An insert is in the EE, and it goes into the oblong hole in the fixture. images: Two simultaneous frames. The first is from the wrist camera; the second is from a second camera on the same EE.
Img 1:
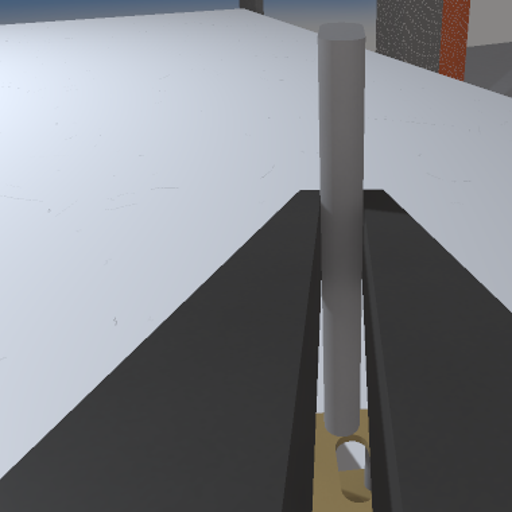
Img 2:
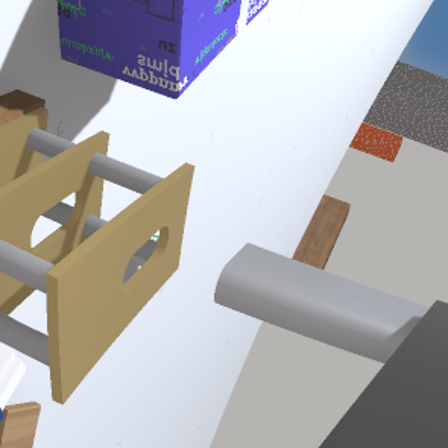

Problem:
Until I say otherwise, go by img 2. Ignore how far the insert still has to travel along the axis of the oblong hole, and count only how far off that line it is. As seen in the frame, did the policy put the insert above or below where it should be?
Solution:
Above
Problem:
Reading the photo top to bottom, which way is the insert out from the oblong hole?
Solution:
Toward the top
